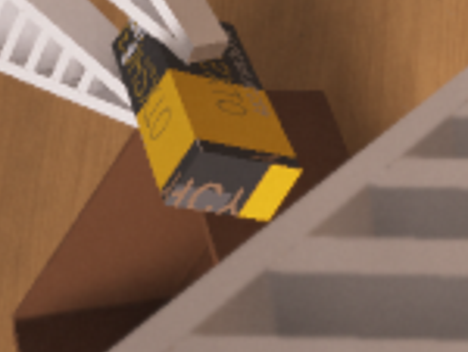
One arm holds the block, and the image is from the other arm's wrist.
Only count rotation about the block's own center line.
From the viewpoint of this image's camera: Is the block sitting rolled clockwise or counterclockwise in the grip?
clockwise

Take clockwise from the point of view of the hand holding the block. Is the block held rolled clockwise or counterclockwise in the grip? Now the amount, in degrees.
counterclockwise, 10 degrees
